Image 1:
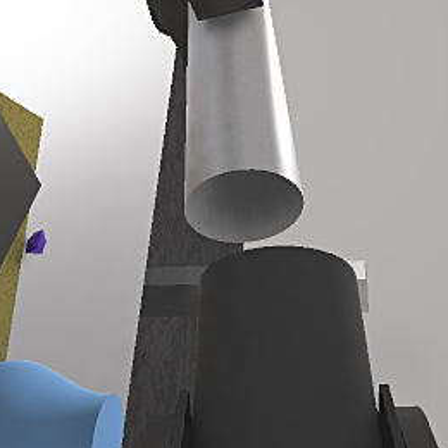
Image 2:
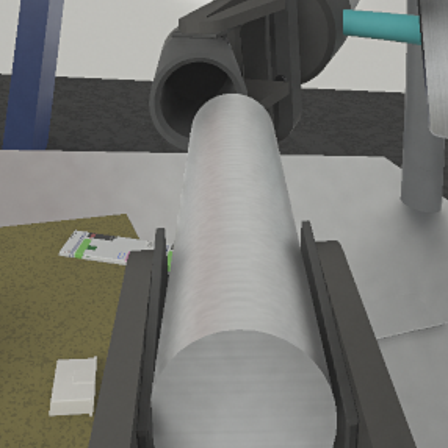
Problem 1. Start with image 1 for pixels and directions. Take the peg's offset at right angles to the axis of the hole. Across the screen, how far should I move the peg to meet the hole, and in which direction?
5.8 mm to the right
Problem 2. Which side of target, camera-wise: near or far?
Near.
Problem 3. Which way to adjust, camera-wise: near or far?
Far.
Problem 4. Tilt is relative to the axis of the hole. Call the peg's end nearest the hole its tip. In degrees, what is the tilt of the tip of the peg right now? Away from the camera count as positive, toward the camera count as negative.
-4°
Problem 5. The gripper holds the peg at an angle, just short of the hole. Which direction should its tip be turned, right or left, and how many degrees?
Left, 4 degrees
